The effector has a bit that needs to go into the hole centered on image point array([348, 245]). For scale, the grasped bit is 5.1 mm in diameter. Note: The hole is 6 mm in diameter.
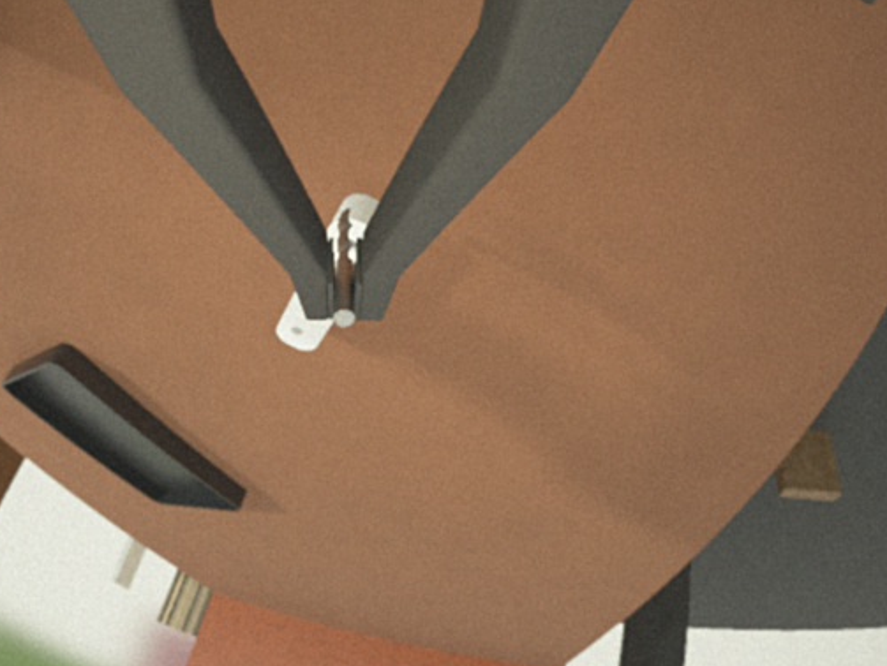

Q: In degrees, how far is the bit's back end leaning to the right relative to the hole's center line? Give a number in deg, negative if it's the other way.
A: 11
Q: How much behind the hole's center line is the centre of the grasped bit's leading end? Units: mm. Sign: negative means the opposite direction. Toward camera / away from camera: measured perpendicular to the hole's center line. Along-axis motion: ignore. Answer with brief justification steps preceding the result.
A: Leading end at (345, 213), hole at (348, 245)
Gap along the axis ≈ 3.3 mm
Pushed straight in, it lands at (348, 208)
Its miss has a component of 33.2 px toward the viewer
Scale that way ≈ 2.2 px/mm
Offset = 33.2 / 2.2 = 15.1 mm
So: -15.1
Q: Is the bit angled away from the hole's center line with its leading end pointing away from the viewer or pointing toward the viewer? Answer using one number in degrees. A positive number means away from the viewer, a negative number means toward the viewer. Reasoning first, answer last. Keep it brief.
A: Leading end at (345, 213)
50 mm back along its center line: (344, 300)
If it were straight, that would be at (293, 318)
The difference has a component of 30.4 px toward the viewer
At about 2.52 px/mm, that's 30.4 / 2.52 = 12.1 mm
Its back end leans asin(12.1 / 50) = 14° that way, so its leading end points away from the viewer
So: 14
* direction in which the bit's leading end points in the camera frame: [0.01, -0.75, 0.66]
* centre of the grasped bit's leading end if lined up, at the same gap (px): (345, 250)
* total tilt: 18 degrees
